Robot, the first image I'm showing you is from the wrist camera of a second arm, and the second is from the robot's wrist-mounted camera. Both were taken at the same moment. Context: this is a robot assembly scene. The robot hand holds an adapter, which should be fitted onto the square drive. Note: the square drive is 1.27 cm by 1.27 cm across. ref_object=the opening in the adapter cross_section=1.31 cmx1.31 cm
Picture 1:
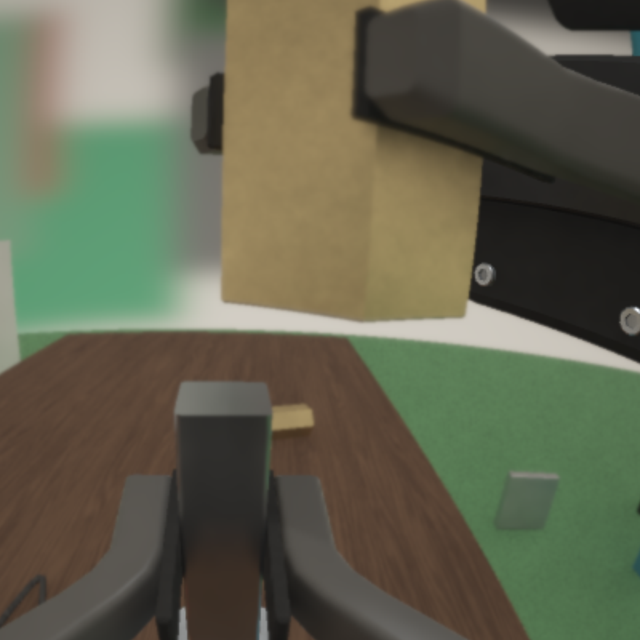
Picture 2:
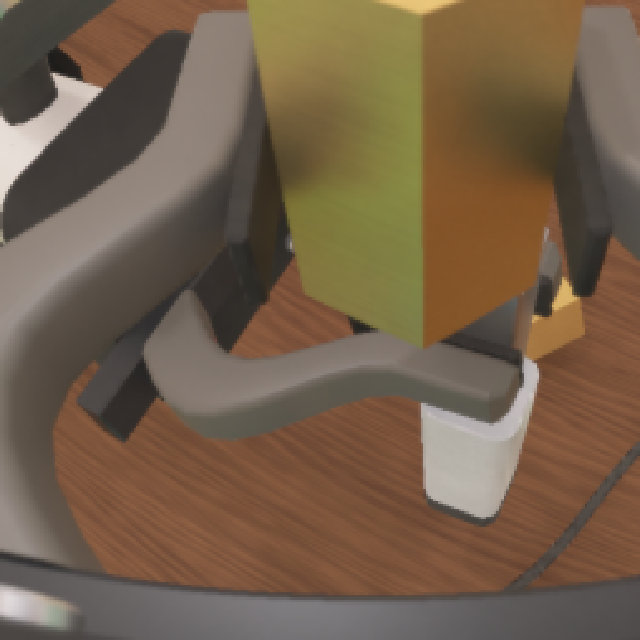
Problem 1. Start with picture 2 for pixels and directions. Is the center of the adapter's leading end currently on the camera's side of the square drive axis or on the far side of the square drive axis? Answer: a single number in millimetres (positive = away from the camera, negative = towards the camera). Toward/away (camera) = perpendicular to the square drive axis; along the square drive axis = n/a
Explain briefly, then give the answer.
Picture 2: leading end at (417, 239), square drive at (495, 247)
Picture 1: leading end at (337, 296), square drive at (223, 396)
Let g be the gap along the axis, d the offset away from picture 2's camera, and s the offset to the right in picture 2
s ≈ -10.3 mm
In picture 2 it looks -0.1 mm out along the axis: 0.57 g + 0.82 d + 0.06 s = -0.1
In picture 1 it looks 12.4 mm out along the axis: 0.93 g - 0.13 d + 0.34 s = 12.4
Solving: g = 15.7 mm, d = -10.3 mm
Final answer: -10.3

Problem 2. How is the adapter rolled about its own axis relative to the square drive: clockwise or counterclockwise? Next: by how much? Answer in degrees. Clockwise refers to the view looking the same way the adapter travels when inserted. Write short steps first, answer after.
Across its leading end, its midline runs from (316, 196) to (527, 283)
Matched to the square drive, that would run from (313, 200) to (529, 278)
So it's rolled about 3° clockwise
Final answer: 3° clockwise
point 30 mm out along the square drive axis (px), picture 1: (228, 173)
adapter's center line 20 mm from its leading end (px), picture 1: (346, 130)
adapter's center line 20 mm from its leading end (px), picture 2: (415, 125)
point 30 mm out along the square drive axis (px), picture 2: (509, 99)
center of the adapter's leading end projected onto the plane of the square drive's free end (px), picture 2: (419, 305)
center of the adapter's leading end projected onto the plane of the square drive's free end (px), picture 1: (326, 415)

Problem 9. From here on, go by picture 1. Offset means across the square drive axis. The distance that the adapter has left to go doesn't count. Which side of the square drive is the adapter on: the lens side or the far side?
the lens side
